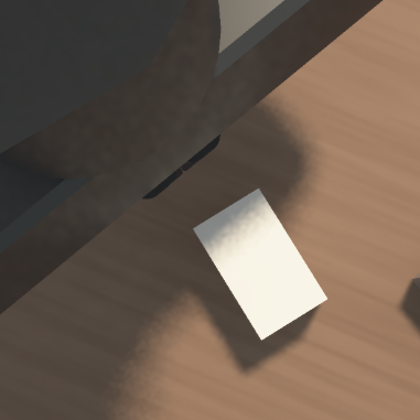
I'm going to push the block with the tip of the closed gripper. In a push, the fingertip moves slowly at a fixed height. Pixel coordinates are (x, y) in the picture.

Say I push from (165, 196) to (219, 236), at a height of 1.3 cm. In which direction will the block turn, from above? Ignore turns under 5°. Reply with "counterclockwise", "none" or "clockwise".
none
